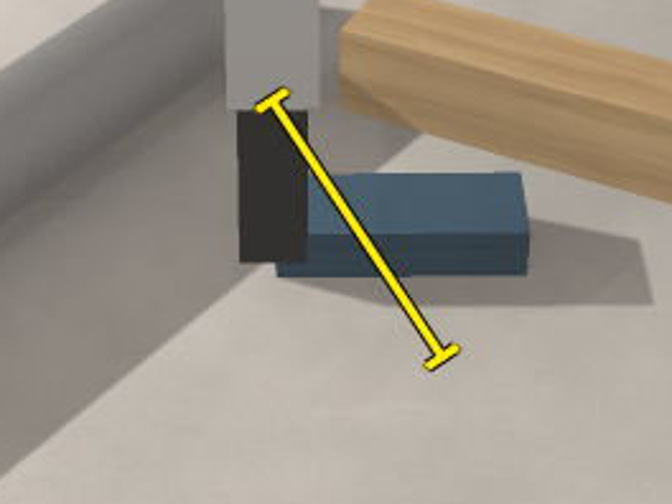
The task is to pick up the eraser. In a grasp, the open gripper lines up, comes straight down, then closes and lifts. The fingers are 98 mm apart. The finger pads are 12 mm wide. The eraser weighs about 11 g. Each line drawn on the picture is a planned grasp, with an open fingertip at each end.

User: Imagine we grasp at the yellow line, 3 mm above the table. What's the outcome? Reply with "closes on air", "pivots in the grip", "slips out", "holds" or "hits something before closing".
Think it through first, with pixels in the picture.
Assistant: Open fingertips: (272, 100) and (442, 357)
Way in: clear.
The fingers overlap it by 8 mm from their tips.
Width at the pads: 26 mm
Once gripped, the pads press on it head-on.
Weight: about 11 g
Center of mass: (399, 224), 8 mm horizontally from the middle of where it's gripped
The pads can hold that.
Answer: holds
